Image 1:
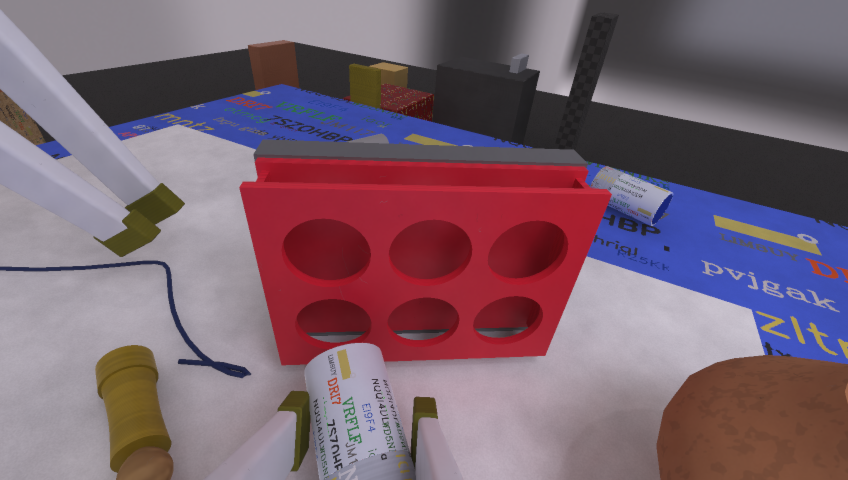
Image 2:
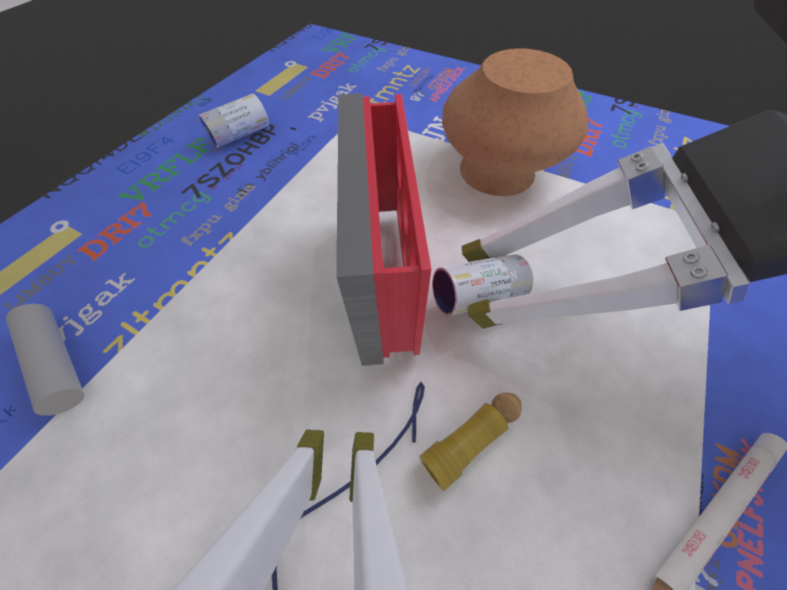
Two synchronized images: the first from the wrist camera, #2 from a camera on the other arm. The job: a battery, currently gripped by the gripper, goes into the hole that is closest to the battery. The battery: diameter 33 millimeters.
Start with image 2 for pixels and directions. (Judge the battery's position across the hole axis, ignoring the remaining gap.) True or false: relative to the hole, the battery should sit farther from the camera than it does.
False
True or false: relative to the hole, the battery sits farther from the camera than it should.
True
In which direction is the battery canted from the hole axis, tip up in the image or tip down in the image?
down
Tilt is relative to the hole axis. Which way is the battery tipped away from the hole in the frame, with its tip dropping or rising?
dropping
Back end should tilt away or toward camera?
toward
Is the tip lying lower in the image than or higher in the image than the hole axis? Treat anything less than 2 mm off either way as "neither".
higher
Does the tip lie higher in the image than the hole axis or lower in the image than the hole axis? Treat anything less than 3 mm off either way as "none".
higher
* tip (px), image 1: (343, 362)
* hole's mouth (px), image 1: (333, 325)
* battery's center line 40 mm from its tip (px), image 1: (365, 462)
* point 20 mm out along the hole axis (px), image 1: (329, 362)
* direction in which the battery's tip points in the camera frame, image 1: [-0.33, -0.72, 0.61]
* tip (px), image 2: (443, 291)
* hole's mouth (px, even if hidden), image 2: (416, 299)
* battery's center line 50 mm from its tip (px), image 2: (504, 279)
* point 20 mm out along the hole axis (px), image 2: (447, 297)
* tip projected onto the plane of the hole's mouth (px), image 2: (415, 293)
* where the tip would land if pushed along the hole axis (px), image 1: (346, 329)
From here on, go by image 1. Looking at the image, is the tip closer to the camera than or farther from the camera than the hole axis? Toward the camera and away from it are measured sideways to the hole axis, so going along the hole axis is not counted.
farther
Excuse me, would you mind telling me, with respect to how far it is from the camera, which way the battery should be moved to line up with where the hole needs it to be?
Nearer the camera
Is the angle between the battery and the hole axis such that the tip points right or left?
left
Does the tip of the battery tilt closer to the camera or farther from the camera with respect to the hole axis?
closer
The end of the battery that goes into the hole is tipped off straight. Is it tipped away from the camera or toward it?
toward
